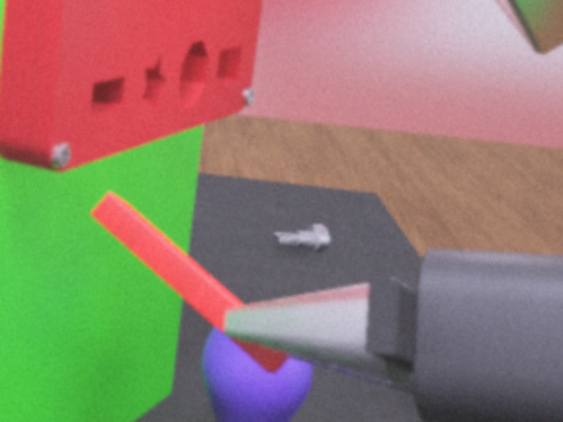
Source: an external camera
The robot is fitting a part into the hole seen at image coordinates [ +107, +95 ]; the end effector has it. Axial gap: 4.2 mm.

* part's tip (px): (107, 207)
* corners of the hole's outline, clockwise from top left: (93, 83), (125, 76), (121, 106), (89, 115)
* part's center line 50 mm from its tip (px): (249, 332)
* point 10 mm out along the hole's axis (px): (141, 101)
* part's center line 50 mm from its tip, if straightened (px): (285, 251)
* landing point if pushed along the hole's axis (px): (94, 204)
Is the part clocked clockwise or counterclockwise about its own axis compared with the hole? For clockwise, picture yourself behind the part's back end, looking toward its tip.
clockwise
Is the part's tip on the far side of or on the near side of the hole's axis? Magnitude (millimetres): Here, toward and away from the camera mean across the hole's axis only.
far side, 6.4 mm
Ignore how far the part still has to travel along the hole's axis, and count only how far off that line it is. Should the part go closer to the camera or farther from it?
Closer
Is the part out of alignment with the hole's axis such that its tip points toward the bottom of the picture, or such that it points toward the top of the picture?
up
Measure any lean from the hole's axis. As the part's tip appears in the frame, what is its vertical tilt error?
Tip tilted up
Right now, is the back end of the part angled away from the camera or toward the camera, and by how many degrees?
Away from the camera, 5.2 degrees
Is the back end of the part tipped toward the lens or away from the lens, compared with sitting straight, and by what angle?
Away from the lens, 5.2°
